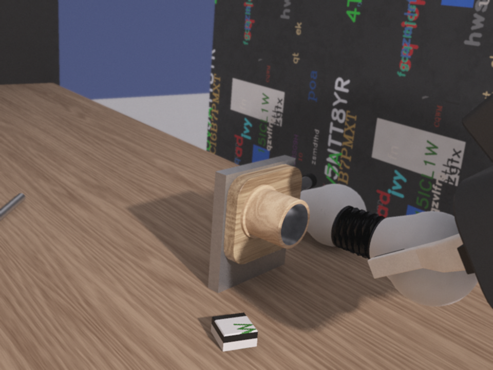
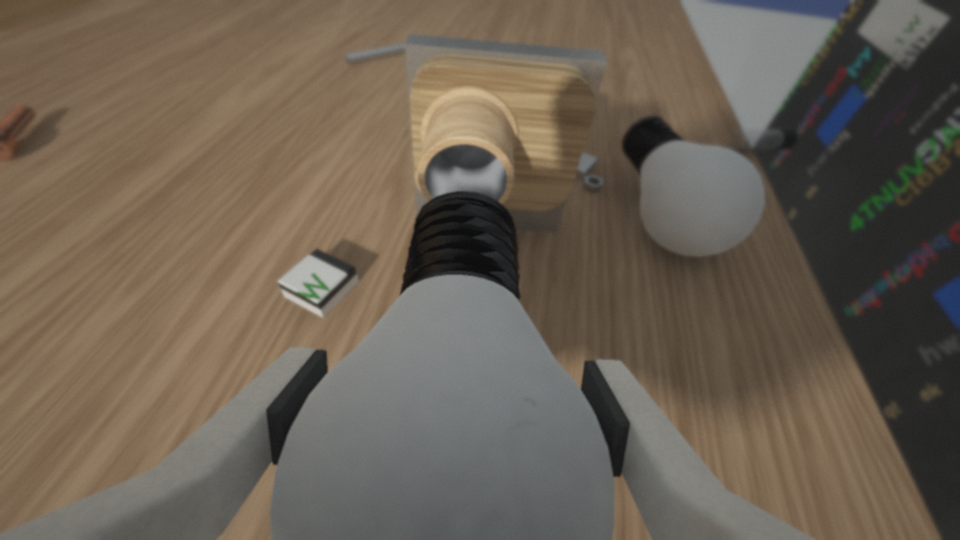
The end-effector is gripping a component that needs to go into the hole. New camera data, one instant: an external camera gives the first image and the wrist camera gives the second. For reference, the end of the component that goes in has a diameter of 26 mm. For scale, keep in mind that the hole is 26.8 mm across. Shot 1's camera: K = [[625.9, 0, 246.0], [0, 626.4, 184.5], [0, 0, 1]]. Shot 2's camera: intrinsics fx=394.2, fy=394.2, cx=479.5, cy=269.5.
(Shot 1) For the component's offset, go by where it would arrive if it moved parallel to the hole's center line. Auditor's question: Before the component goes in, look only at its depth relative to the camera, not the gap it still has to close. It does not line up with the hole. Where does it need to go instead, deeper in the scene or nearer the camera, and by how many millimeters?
Deeper in the scene, 3 mm
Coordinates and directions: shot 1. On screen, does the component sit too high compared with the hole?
Yes
